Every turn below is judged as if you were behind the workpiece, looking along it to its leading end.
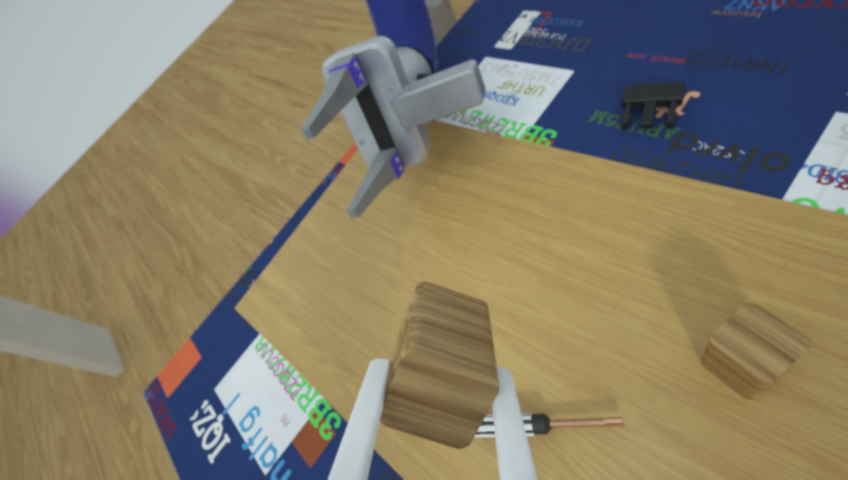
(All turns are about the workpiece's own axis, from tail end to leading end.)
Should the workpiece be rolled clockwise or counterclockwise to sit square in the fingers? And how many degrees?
Counterclockwise, 17.4°
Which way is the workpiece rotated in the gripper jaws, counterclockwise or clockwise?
Clockwise
